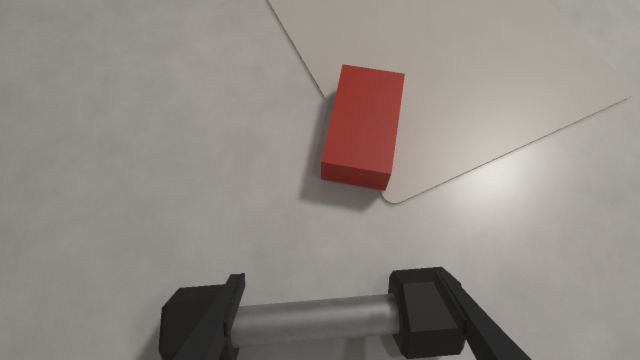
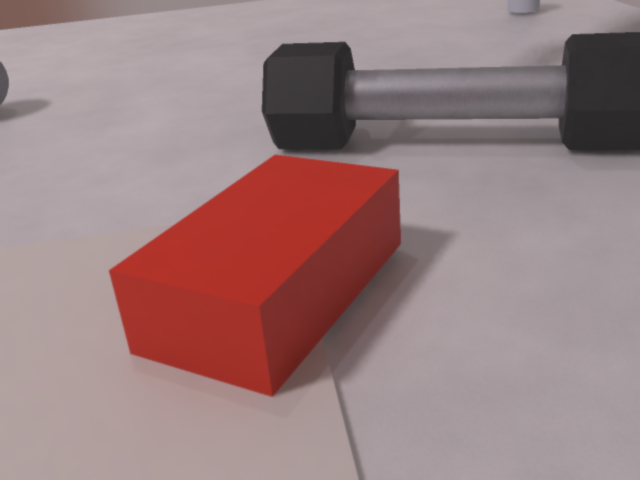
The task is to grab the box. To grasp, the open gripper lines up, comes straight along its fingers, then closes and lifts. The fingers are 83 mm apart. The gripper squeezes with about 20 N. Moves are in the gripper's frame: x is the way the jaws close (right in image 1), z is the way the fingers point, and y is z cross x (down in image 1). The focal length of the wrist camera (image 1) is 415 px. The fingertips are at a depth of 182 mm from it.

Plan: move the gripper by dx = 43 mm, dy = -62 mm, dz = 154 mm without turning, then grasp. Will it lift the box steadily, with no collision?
No.

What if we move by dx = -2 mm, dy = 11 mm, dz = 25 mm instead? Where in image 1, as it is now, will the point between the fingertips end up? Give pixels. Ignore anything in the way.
(332, 273)

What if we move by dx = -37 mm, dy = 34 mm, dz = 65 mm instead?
(273, 277)

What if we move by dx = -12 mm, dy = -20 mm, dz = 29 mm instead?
(313, 213)

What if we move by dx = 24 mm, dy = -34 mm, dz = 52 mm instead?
(379, 173)

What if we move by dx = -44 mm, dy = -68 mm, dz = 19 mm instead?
(239, 119)

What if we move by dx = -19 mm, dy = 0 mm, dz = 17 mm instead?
(298, 261)

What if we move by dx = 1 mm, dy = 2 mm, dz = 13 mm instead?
(341, 268)

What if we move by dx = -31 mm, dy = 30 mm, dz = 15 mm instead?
(274, 319)
